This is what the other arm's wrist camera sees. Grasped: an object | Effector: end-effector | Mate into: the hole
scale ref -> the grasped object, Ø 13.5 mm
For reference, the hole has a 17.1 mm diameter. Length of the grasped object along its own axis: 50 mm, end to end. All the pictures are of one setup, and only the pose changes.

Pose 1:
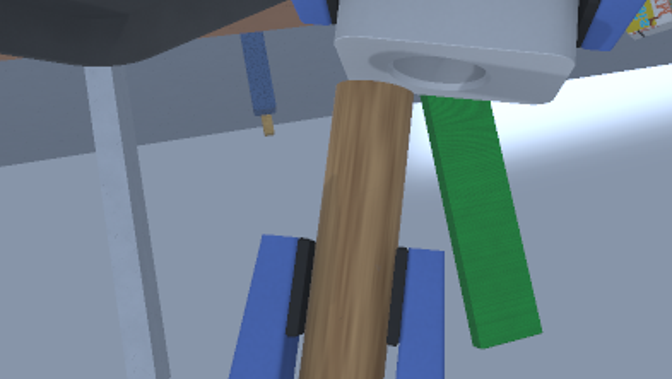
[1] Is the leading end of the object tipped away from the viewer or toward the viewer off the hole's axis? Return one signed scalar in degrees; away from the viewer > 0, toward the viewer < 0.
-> -2
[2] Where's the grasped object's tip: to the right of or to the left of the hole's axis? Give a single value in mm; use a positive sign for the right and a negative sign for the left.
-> -10.9
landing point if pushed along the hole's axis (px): (378, 60)

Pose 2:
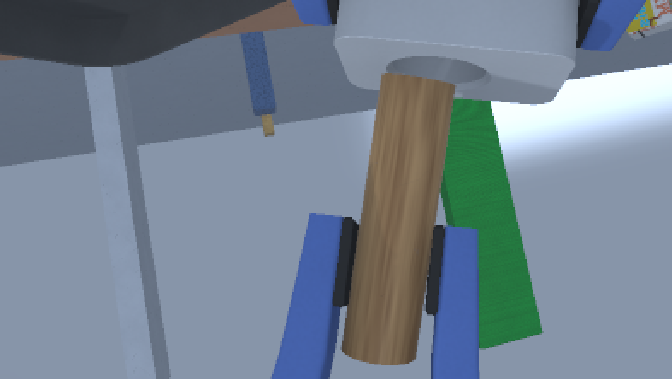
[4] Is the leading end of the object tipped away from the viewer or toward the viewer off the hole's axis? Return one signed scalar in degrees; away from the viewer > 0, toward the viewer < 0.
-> -12
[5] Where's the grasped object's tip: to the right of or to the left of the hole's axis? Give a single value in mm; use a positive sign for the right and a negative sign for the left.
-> -3.5
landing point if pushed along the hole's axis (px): (419, 72)

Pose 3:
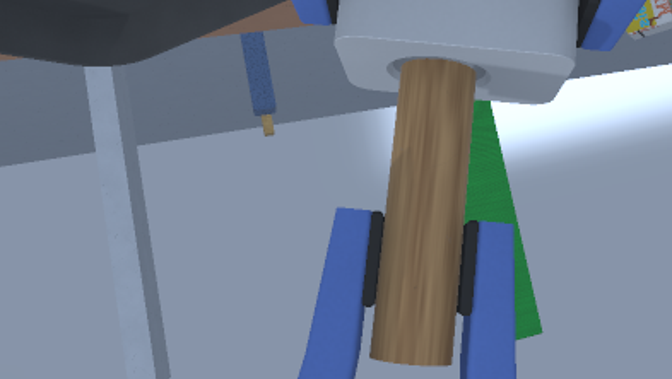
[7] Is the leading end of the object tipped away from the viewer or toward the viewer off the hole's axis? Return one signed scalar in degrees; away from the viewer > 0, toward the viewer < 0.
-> 0
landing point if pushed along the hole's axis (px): (438, 70)
